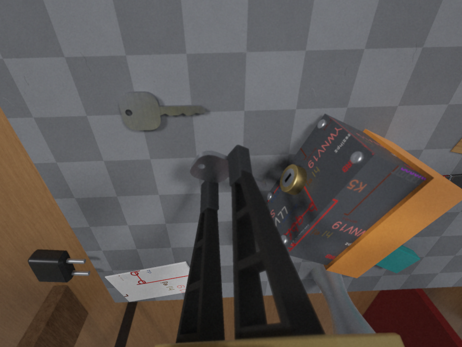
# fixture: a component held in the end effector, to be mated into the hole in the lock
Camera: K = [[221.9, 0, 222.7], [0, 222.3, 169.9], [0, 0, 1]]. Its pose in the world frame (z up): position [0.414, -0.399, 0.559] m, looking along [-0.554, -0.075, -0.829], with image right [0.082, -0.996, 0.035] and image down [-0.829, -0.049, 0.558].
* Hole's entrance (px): [288, 177]
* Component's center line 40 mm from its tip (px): [210, 167]
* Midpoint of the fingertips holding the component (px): [222, 168]
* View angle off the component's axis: 53.8 degrees
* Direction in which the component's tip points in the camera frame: [0.86, 0.29, 0.42]
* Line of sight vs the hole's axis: 59.4 degrees
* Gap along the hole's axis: 10.1 mm
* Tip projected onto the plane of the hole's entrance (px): [278, 190]
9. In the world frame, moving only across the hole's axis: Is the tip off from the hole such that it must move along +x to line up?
Yes
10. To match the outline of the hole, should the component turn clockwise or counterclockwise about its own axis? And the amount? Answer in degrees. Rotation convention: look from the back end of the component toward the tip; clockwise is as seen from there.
Can't tell exactly from this view: somewhere between 18.0 degrees clockwise and 28.0 degrees counterclockwise. A closer look or another angle would help.
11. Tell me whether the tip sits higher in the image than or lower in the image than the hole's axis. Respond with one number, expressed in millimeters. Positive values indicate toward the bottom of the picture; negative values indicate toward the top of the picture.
+9.6
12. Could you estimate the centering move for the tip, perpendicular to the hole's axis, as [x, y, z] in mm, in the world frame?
[10.3, -3.6, -0.1]
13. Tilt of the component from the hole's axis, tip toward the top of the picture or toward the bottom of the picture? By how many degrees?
Up, 0.2 degrees
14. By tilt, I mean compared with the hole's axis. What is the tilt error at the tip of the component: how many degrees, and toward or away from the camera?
10.0° away from the camera
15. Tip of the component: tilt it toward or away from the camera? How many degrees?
Toward, 10.0°
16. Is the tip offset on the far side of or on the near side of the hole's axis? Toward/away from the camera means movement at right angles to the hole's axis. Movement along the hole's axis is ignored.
Far side
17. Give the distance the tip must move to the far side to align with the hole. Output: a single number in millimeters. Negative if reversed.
-5.2
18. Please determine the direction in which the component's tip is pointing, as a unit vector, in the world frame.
[-0.40, -0.90, -0.15]
